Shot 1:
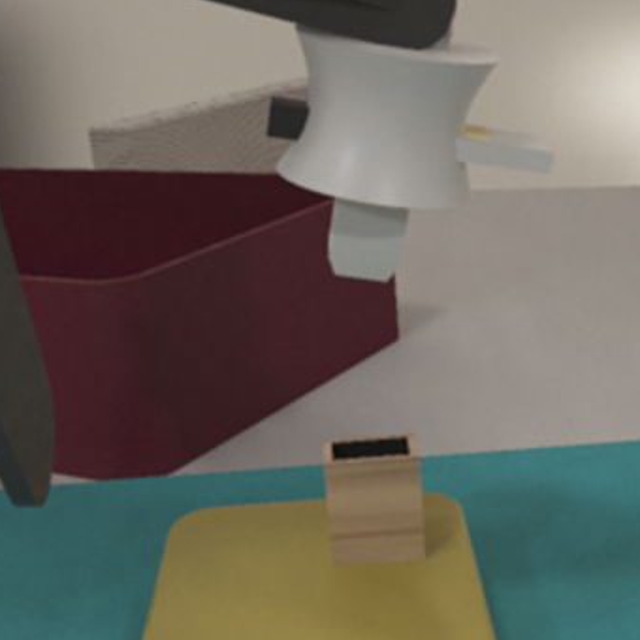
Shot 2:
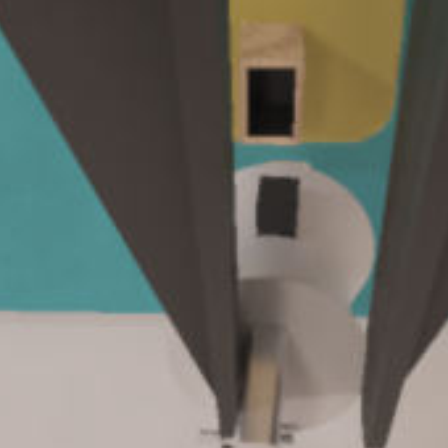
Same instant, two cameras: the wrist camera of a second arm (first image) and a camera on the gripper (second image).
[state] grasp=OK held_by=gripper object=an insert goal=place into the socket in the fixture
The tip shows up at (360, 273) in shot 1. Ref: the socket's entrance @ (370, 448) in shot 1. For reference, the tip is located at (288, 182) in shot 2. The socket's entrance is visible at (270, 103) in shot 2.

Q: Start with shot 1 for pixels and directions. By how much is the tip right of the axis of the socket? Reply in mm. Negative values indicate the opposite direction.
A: 0
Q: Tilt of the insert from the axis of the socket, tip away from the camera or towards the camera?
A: Away
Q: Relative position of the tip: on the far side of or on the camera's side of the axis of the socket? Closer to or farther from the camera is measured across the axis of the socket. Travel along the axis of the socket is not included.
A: Far side
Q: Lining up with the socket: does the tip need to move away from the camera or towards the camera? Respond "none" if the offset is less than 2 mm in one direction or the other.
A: Towards
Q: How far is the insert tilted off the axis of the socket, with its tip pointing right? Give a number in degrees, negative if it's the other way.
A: -13
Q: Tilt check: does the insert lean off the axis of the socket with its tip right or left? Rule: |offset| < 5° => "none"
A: Left
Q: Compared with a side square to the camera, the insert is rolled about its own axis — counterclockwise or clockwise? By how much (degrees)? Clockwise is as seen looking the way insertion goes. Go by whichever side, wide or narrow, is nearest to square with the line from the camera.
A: Counterclockwise, 5°
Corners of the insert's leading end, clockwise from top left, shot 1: (334, 264), (385, 271), (386, 281), (335, 274)
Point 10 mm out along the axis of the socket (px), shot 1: (365, 388)
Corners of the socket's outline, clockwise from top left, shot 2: (246, 66), (296, 67), (293, 137), (245, 136)
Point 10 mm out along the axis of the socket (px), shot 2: (270, 128)
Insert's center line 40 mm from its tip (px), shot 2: (264, 395)
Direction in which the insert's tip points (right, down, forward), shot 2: [0.09, -0.78, 0.62]
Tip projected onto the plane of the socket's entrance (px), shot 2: (285, 106)
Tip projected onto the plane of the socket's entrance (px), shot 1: (372, 442)
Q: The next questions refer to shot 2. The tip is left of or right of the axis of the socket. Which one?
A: Right
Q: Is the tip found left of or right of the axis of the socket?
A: Right
